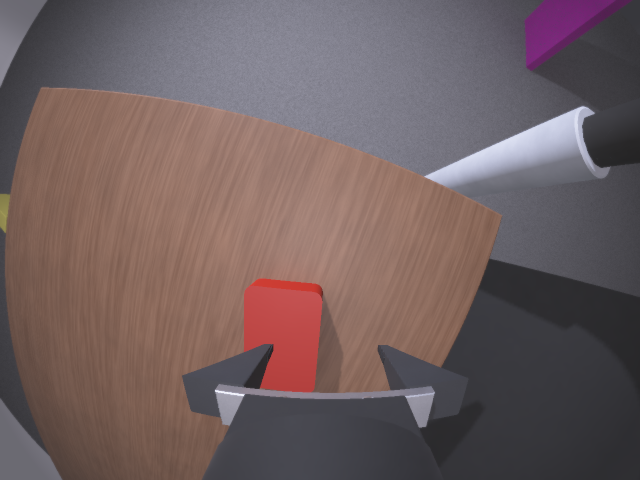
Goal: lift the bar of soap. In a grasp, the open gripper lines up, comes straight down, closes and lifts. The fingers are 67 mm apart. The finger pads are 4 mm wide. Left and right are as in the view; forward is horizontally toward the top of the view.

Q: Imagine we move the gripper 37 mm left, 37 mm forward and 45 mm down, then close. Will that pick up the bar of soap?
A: No.
